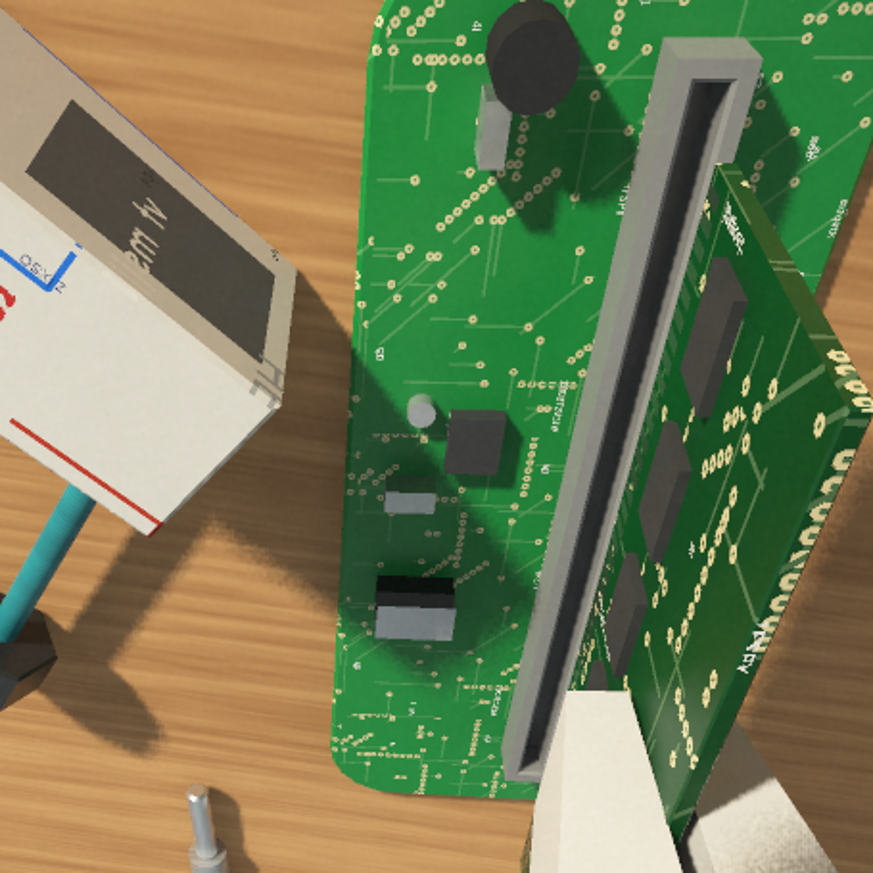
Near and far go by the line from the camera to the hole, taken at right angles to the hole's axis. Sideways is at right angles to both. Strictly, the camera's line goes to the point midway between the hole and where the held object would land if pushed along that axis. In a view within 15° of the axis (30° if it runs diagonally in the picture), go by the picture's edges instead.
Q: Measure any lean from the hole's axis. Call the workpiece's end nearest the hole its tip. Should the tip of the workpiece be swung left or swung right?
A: It should be swung left.

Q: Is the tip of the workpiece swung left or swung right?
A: It's swung right.

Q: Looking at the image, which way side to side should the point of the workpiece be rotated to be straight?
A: Left

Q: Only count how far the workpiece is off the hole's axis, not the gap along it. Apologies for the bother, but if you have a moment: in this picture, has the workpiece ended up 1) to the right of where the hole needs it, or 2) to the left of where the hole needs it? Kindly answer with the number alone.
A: 2
